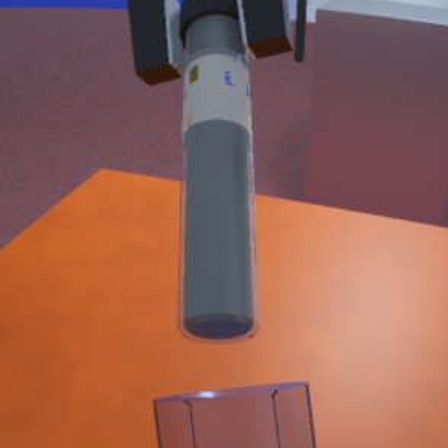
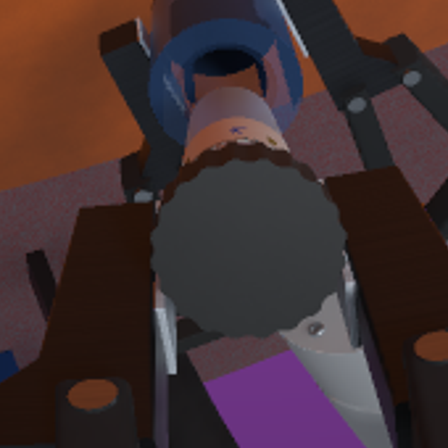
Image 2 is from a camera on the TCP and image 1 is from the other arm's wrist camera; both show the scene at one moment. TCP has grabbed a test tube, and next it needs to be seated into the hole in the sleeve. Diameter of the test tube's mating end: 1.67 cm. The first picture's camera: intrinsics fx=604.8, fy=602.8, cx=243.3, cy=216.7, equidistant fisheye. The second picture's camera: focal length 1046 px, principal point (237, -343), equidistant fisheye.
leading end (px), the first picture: (218, 332)
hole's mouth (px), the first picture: (230, 391)
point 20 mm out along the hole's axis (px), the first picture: (219, 295)
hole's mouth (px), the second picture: (226, 89)
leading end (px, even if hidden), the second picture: (231, 127)
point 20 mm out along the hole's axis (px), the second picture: (232, 130)
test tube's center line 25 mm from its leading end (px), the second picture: (234, 147)
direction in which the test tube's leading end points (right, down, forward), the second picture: [-0.02, 0.30, 0.95]
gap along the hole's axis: 12.2 mm
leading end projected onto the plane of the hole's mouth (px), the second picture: (227, 102)
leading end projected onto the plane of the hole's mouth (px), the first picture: (225, 393)

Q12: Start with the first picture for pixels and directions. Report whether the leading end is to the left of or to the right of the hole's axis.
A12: left

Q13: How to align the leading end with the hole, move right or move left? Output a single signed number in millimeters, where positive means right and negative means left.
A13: 1.0

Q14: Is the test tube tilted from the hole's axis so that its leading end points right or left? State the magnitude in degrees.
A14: 5° left

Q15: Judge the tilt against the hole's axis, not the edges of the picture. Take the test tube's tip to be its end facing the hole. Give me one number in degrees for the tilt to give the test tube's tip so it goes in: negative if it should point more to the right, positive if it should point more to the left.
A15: -5°

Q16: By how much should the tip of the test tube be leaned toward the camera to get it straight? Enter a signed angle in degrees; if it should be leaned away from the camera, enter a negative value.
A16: -17°

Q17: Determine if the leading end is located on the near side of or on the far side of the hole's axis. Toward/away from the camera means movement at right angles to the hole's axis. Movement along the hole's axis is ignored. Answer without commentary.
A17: near side

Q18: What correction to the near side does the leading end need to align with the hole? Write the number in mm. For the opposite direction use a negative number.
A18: -2.8
